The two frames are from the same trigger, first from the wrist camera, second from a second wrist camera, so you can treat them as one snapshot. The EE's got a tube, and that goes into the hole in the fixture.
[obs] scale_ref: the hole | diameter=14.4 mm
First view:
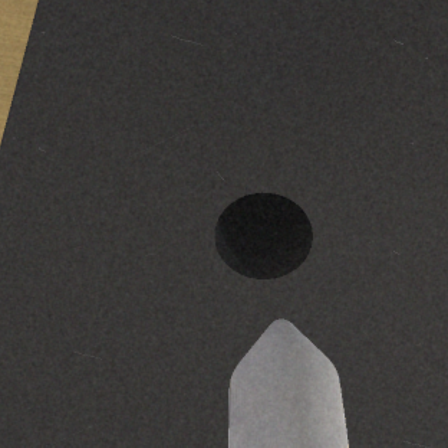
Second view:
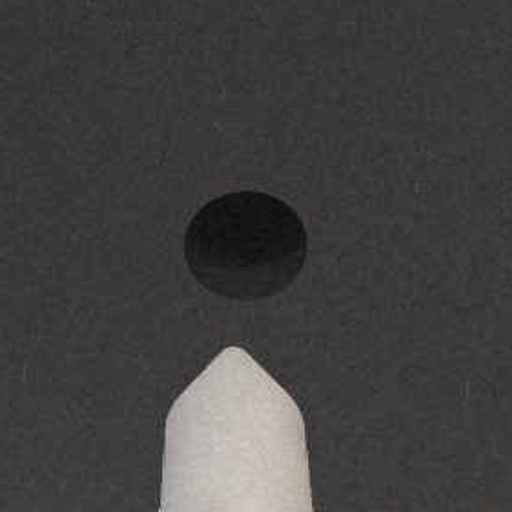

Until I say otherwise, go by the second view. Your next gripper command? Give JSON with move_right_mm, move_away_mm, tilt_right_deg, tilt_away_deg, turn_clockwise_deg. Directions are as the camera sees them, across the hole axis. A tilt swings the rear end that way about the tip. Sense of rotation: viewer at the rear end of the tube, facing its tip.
{"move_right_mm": 2.2, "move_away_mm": 2.1, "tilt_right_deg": 1, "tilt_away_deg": 2, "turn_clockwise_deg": 0}
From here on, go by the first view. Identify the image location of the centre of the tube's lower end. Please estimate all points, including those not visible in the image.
(281, 330)
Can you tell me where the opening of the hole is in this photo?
(263, 236)
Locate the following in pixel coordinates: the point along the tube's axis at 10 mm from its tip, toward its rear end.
(284, 382)
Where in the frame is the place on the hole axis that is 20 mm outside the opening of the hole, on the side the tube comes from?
(261, 318)
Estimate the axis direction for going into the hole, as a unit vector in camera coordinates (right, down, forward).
[0.00, -0.32, 0.95]
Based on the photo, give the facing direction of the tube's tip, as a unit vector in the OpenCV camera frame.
[-0.03, -0.30, 0.95]
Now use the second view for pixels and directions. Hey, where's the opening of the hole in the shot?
(245, 246)
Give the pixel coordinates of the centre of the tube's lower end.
(233, 360)
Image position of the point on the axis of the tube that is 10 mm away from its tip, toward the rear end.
(234, 424)
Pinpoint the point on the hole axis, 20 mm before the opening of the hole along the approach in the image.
(254, 348)
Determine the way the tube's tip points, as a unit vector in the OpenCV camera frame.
[0.03, -0.29, 0.96]
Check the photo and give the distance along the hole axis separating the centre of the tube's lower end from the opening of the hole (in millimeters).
24.8
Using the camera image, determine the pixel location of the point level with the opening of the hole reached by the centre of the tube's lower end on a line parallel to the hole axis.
(226, 231)
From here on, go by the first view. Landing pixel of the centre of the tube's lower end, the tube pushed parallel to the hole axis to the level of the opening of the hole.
(281, 226)
